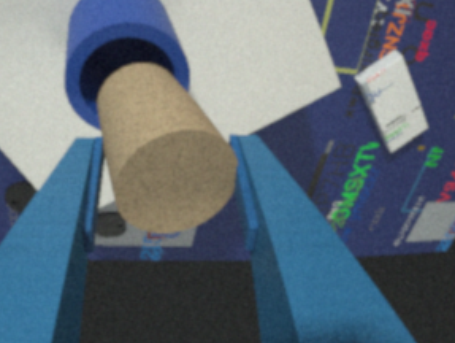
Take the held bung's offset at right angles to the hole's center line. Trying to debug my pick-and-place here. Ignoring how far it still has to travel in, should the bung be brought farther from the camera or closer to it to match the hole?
Closer
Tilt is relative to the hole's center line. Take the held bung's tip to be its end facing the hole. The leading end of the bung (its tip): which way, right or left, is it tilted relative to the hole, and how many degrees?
Left, 8°
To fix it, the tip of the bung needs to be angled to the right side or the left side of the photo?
It needs to be angled to the right side.
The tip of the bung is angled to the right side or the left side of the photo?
It is angled to the left side.
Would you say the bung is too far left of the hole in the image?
No
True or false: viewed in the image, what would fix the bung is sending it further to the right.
False
